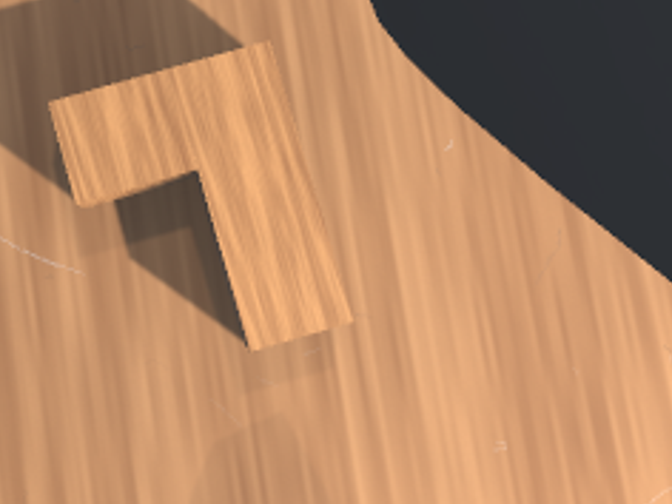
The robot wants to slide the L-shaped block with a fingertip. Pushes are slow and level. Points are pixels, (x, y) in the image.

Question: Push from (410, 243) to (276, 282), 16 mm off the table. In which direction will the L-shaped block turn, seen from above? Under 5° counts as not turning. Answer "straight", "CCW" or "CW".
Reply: CW
